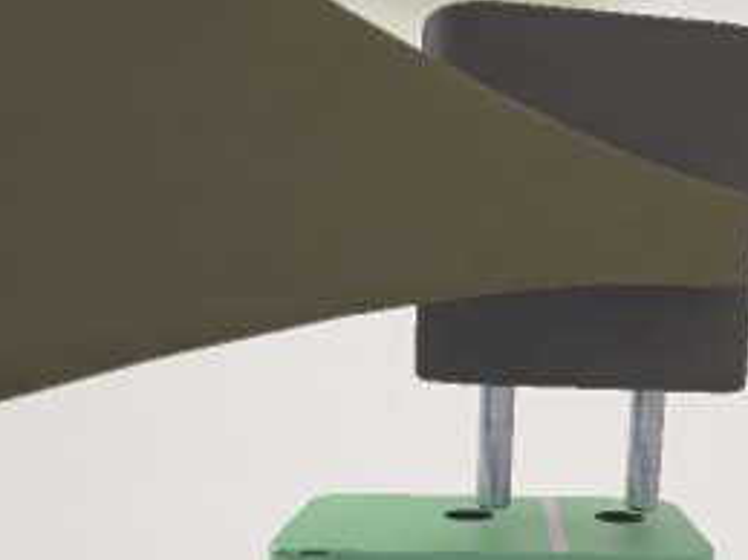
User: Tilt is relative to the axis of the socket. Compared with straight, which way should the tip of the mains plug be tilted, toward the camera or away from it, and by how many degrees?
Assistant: Away from the camera, 2°

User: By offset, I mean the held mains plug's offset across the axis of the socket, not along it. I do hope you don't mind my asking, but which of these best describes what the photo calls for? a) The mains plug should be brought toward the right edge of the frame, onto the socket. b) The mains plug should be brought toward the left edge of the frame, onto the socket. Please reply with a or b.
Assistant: b

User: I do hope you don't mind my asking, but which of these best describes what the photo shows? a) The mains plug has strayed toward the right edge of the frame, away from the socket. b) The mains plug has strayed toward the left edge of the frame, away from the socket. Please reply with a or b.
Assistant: a

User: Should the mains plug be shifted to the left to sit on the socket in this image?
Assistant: Yes
